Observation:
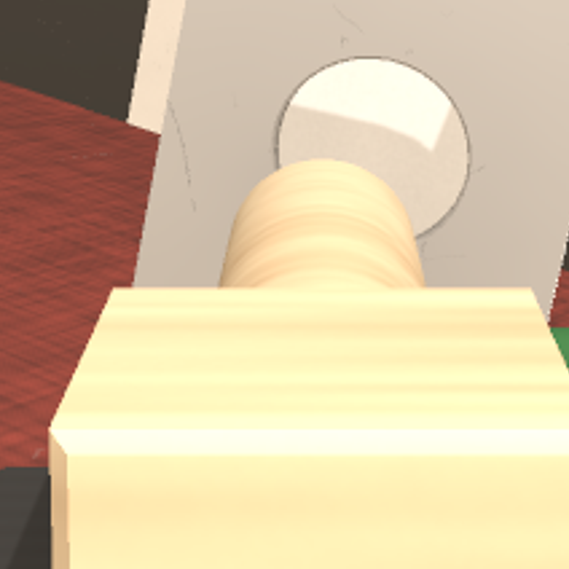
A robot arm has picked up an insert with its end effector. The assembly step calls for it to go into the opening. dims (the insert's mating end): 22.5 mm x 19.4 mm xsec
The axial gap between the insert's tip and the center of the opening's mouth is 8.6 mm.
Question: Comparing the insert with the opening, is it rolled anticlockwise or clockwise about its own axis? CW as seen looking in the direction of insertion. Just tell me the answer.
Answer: Anticlockwise

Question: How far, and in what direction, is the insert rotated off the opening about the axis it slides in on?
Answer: 12 degrees counterclockwise

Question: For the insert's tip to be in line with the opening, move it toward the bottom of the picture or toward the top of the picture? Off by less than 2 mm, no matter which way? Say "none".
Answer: Up

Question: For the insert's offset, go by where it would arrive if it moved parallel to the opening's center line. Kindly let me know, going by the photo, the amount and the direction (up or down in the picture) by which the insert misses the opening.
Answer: Down, 9 mm

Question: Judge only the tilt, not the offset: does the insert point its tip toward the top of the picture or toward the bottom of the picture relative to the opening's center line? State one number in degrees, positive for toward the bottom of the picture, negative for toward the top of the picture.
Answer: +1

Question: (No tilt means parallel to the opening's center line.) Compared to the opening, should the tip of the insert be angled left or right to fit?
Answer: Right.

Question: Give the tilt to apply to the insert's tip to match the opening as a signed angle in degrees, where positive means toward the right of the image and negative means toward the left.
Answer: +9°
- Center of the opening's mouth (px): (369, 156)
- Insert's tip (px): (322, 251)
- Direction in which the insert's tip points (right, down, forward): [0.00, -0.17, 0.98]
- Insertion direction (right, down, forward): [0.15, -0.20, 0.97]
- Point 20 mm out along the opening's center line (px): (344, 196)
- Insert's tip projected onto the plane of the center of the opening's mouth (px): (333, 232)
